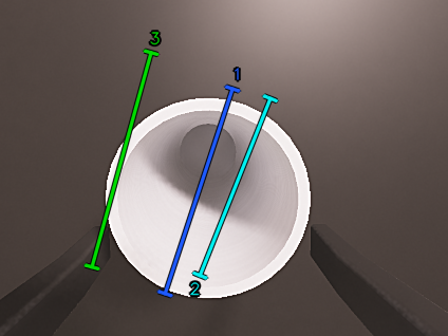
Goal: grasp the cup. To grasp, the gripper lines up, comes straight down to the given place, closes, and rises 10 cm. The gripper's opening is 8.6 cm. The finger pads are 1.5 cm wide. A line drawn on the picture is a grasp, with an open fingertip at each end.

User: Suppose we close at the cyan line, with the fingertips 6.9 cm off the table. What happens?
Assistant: It's held firmly, and lifts cleanly.
